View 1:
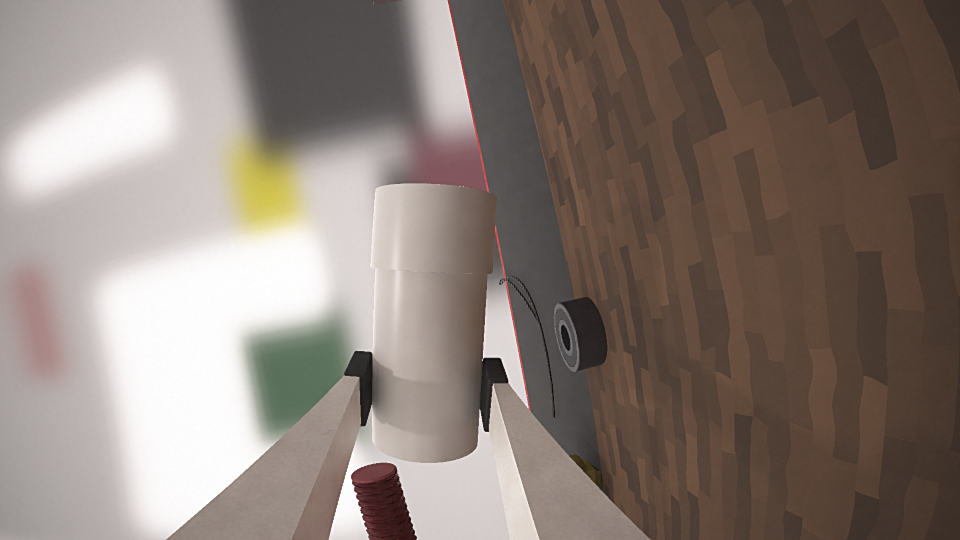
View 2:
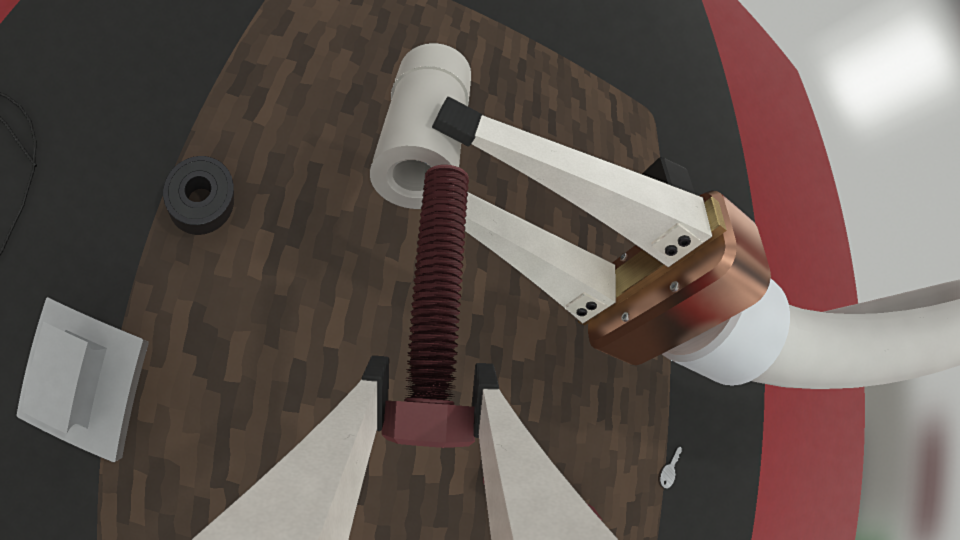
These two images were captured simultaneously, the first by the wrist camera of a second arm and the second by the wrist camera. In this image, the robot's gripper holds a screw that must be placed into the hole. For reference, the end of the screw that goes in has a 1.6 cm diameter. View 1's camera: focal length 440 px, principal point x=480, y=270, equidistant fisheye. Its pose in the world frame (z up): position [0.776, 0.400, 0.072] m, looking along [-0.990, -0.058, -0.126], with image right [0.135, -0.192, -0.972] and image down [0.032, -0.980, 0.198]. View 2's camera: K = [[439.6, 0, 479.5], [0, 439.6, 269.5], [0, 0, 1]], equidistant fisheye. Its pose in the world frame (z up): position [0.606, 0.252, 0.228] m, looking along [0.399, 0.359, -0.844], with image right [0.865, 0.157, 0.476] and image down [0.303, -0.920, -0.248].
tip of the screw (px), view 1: x=373, y=470
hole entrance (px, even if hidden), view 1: x=425, y=439
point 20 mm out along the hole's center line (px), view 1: x=424, y=491
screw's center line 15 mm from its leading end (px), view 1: x=384, y=511
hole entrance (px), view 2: x=413, y=179
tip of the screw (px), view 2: x=447, y=175
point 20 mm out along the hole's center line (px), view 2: x=406, y=218
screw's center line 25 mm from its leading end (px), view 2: x=441, y=240
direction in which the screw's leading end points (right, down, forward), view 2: [0.05, -0.95, 0.32]
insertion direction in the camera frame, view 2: [0.03, -0.83, 0.56]
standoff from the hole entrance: 9 mm
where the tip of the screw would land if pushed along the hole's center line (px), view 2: x=449, y=159
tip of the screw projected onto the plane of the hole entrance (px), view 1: x=372, y=446
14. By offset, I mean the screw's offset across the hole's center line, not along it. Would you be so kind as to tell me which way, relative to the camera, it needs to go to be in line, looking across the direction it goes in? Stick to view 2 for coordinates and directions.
Away from the camera
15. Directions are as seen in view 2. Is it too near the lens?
Yes
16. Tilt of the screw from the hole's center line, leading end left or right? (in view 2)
left
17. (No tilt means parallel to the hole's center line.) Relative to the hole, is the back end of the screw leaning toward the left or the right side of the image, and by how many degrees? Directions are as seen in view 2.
Toward the right side, 2 degrees
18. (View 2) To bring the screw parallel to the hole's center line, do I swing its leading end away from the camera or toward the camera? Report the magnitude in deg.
15 degrees away
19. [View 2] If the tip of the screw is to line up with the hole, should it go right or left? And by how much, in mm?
12 mm left
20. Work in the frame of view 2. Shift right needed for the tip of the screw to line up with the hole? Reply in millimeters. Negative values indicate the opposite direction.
-12
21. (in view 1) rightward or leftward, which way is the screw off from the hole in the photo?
leftward
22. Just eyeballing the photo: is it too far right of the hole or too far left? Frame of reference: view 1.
It's too far left.
